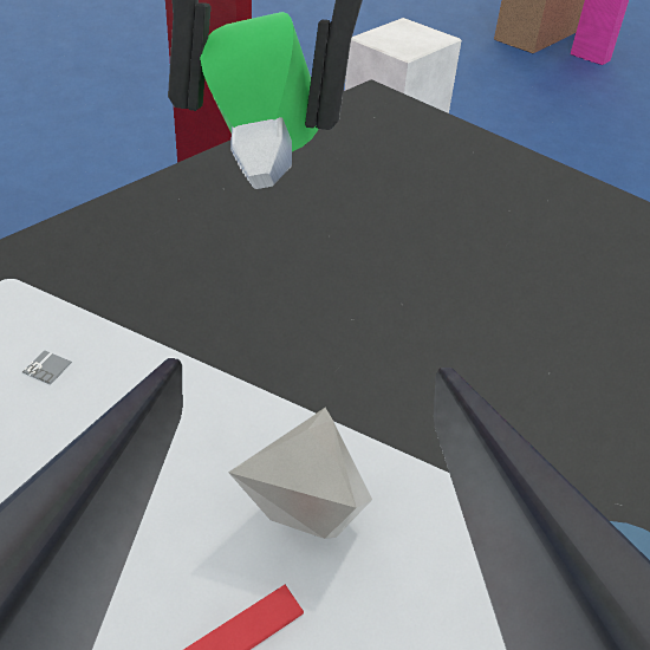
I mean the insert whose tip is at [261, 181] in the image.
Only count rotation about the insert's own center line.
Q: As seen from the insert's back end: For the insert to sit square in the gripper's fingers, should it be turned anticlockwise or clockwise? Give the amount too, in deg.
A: 17° anticlockwise
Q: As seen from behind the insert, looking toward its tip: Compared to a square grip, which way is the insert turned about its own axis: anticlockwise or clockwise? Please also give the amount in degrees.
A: 17° clockwise
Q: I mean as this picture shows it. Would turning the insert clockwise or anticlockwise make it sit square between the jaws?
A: Clockwise
